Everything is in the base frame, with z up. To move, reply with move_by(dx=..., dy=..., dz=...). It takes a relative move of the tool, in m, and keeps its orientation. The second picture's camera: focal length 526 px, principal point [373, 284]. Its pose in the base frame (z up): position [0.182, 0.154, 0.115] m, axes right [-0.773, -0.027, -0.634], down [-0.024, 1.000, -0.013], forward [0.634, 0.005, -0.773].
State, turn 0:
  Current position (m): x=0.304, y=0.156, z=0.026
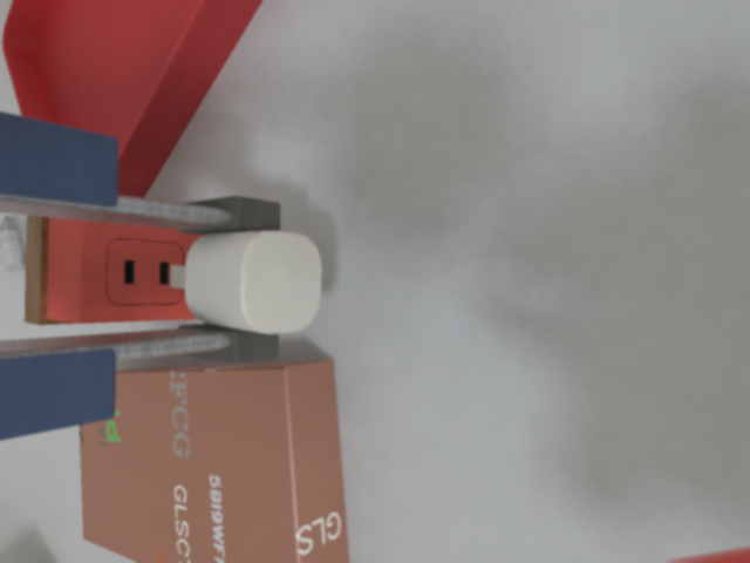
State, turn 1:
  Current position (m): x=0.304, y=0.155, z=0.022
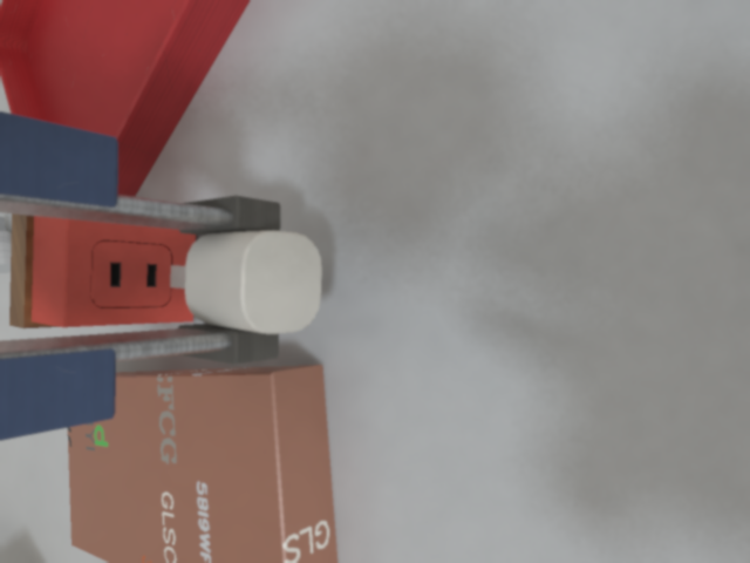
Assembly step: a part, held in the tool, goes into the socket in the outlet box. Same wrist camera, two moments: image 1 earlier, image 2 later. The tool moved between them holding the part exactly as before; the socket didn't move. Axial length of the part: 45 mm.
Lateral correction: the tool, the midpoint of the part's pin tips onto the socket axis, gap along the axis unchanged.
move_by(dx=0.000, dy=0.000, dz=0.000)
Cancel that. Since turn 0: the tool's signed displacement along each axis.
x=0.000, y=-0.001, z=-0.004
